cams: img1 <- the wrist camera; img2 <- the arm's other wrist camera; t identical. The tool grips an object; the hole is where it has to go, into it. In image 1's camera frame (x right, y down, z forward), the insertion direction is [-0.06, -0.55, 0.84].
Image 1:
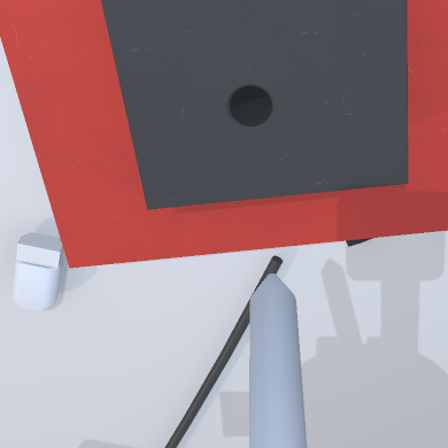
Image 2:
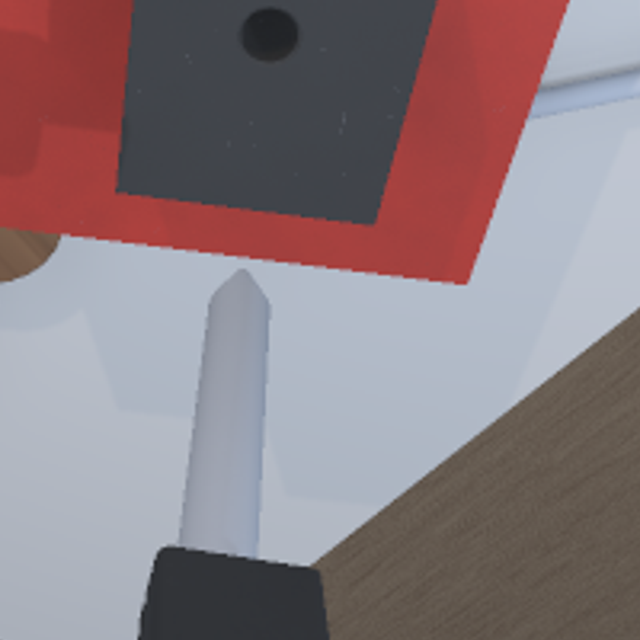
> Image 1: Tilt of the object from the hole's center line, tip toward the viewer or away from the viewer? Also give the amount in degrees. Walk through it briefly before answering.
If it were straight, the object would be seen about 34° from end-on
It's seen about 37° from end-on
Its tail end leans 37 - 34 = 3° away from the viewer, so its tip points toward the viewer
So: Toward, 3°
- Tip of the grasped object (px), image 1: (272, 277)
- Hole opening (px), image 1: (251, 107)
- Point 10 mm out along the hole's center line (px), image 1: (251, 120)
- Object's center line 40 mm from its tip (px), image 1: (276, 413)
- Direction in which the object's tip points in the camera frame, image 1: [-0.05, -0.59, 0.81]
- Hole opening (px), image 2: (269, 37)
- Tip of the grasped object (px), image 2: (242, 274)
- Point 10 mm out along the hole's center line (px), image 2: (270, 56)
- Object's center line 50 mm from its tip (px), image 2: (221, 510)
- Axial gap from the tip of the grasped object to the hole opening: 86.3 mm
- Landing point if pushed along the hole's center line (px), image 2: (244, 49)
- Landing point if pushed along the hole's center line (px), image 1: (265, 121)
